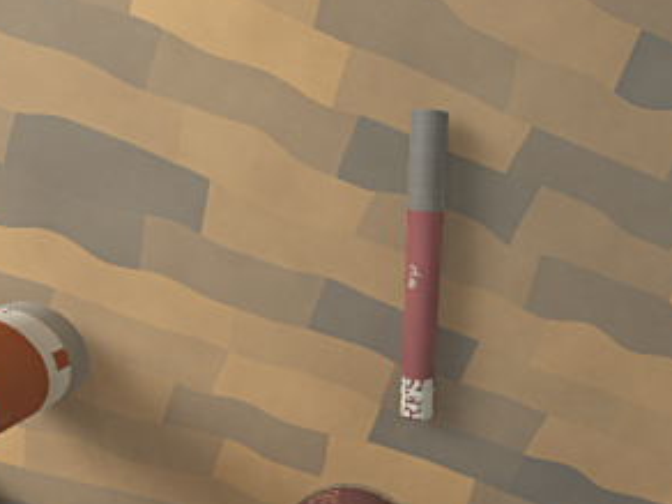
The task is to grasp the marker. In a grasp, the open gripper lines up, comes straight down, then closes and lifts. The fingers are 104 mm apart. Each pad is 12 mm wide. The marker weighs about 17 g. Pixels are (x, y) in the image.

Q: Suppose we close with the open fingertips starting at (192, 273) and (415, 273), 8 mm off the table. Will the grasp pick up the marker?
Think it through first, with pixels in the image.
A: Way in: a finger hits the marker at (423, 259).
Answer: No
